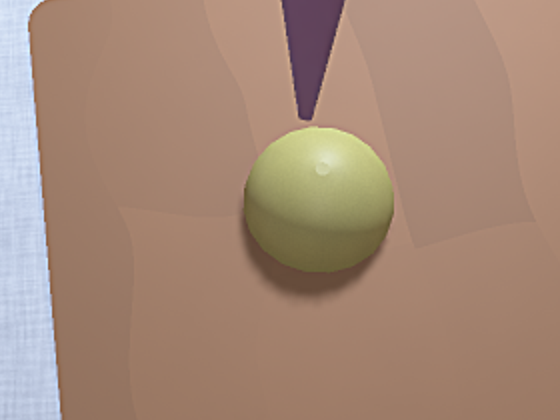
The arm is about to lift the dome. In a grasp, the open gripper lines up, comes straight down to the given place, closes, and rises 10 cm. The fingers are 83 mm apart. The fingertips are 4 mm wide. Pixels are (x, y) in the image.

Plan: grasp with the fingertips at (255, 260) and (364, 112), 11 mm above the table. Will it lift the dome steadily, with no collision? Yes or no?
Yes
